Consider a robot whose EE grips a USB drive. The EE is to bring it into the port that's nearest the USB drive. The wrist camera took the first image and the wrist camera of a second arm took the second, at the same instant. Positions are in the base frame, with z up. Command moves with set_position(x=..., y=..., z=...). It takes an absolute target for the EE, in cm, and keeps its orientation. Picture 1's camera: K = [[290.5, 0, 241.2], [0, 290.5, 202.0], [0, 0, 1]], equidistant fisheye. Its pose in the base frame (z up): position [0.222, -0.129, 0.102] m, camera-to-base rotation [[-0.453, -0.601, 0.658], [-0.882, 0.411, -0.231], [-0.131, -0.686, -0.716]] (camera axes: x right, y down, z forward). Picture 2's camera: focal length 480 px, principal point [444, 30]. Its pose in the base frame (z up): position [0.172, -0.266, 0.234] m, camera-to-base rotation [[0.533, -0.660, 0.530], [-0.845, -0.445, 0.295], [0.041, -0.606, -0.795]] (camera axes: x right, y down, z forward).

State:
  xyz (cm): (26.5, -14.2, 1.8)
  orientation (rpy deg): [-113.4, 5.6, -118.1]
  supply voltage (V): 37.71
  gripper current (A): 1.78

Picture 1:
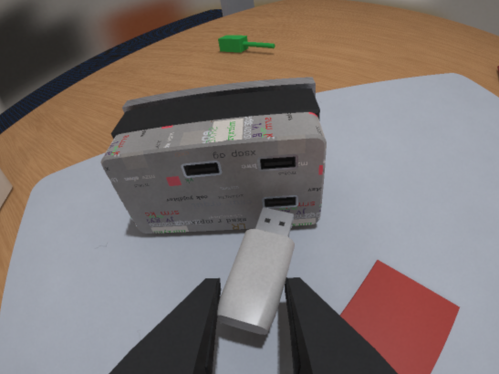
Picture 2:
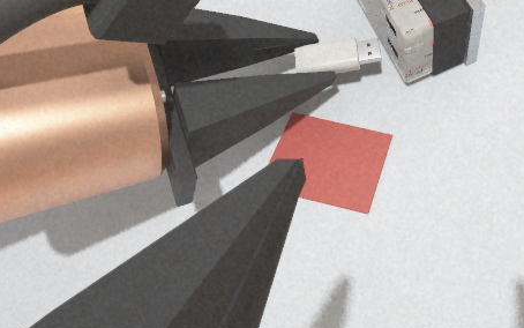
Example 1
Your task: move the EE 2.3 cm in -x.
set_position(x=24.2, y=-14.2, z=1.8)
